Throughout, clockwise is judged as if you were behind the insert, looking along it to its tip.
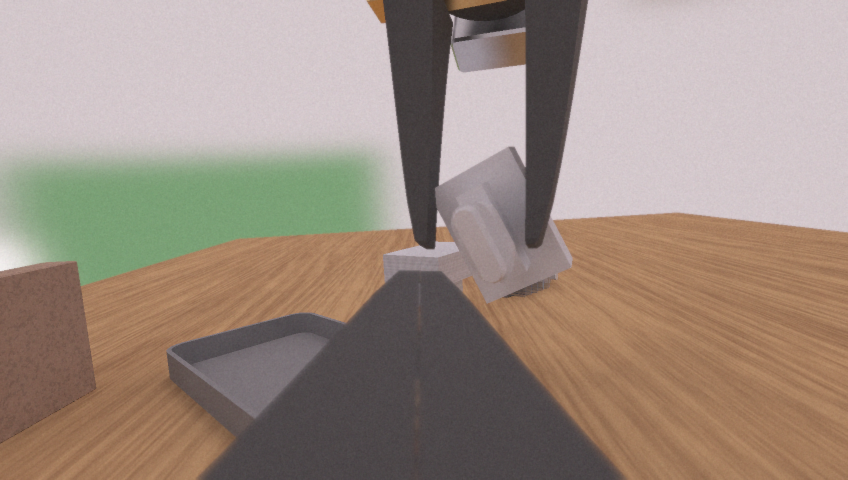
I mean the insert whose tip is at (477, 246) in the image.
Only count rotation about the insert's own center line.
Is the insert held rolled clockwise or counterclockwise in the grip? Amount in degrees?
Clockwise, 25 deg

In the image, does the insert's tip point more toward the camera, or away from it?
Toward
